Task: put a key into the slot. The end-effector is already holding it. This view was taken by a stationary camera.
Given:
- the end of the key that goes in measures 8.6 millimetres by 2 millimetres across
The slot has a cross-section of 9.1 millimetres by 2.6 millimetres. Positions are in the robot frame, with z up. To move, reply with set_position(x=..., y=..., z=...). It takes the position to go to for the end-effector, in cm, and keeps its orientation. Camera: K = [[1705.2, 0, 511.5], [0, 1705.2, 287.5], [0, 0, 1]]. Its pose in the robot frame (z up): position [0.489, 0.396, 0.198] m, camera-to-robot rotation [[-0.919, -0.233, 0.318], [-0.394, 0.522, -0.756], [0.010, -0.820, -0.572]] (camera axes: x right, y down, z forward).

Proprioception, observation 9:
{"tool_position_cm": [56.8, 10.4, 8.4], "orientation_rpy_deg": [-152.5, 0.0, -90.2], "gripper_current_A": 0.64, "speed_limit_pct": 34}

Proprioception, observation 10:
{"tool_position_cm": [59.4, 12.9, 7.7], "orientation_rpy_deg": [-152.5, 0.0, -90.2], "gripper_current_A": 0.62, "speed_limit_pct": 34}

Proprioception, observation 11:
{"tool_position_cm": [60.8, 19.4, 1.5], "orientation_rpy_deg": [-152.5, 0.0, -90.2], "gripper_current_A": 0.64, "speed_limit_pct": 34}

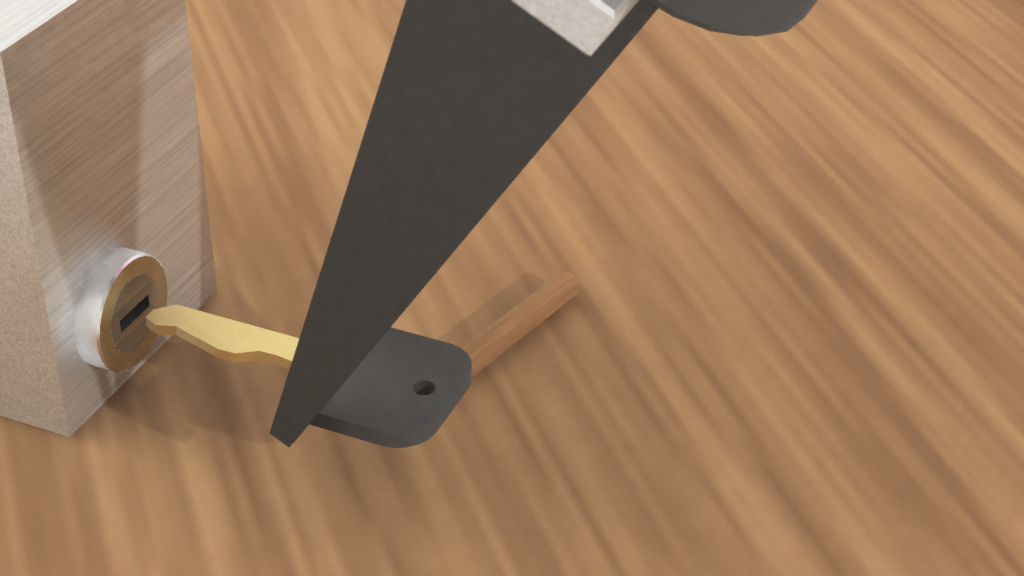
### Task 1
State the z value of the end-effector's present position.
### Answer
1.5
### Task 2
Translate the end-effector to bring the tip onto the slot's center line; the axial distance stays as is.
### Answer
set_position(x=60.8, y=19.4, z=1.5)
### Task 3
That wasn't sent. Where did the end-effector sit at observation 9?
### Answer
[56.8, 10.4, 8.4]
